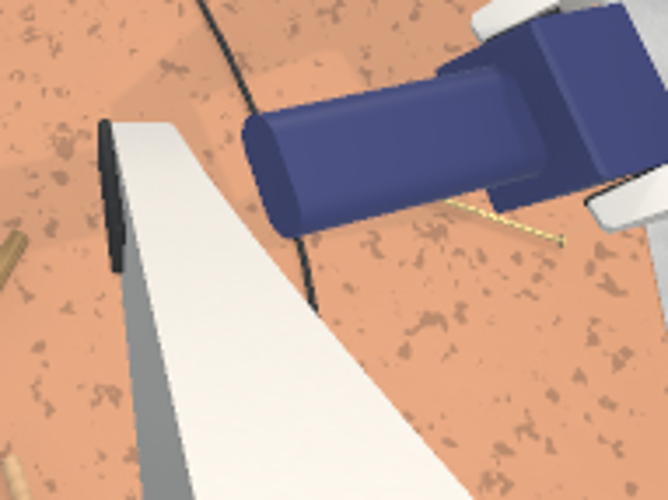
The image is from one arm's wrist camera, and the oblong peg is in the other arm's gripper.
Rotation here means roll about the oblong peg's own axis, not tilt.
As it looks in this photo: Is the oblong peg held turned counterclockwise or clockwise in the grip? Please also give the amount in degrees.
Clockwise, 13°
